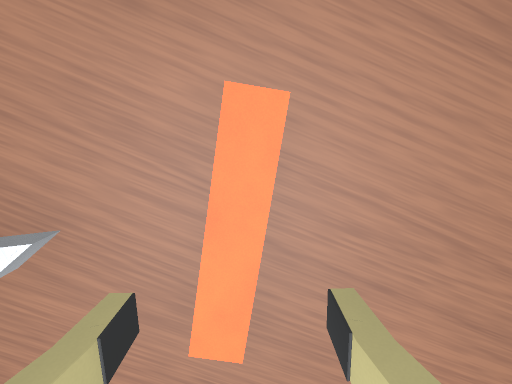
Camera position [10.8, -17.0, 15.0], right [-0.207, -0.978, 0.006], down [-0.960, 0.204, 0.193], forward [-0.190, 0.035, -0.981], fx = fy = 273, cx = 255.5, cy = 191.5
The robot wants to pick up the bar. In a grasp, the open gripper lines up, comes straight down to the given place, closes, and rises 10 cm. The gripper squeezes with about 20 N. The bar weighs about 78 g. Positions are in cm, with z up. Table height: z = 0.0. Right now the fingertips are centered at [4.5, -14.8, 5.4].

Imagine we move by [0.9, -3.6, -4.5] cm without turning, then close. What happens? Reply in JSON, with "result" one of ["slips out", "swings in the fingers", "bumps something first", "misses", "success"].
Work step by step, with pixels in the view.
Open fingertips: [231, 233] and [367, 230]
Their height above the table: 1.0 cm
Way in: a finger hits the bar at [229, 255].
Answer: {"result": "bumps something first"}
